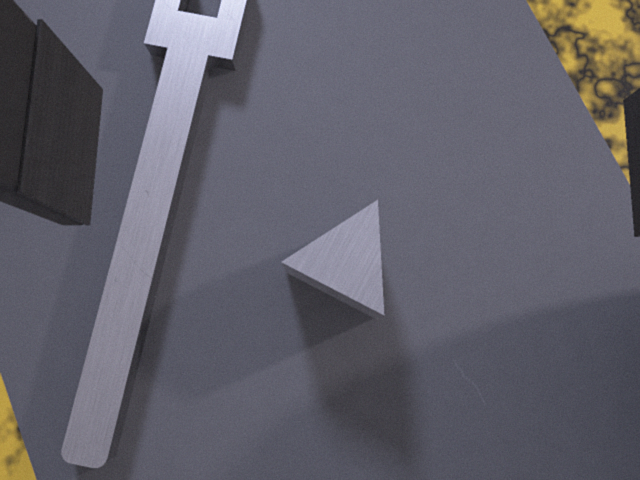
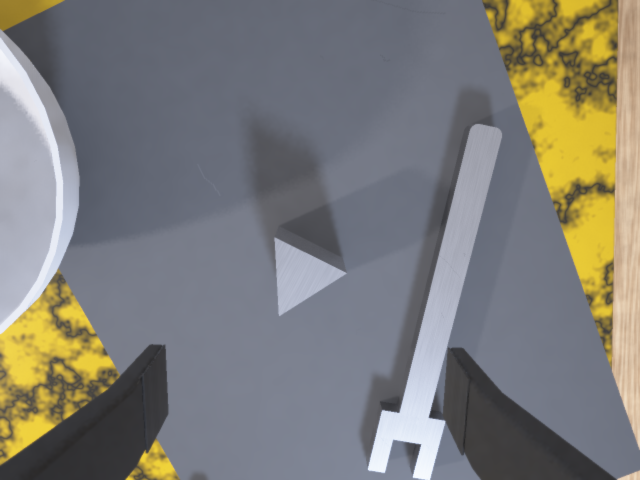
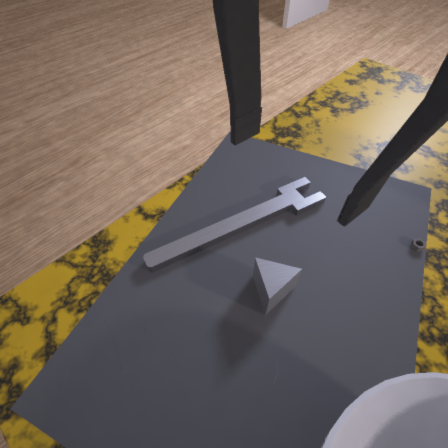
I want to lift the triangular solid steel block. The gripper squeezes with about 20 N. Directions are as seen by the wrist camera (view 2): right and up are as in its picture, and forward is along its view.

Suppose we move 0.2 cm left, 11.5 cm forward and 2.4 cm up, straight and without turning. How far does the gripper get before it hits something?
All the way

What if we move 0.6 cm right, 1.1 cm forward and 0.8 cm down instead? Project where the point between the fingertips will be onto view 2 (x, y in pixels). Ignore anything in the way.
(327, 395)

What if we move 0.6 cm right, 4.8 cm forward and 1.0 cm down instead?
(325, 372)

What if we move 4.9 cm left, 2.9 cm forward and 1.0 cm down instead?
(175, 385)
